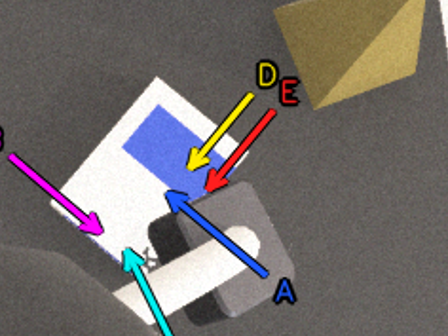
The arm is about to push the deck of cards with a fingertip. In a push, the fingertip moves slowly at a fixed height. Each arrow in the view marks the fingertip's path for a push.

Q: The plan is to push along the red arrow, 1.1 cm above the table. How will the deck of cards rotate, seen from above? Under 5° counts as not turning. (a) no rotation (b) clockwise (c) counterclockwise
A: b
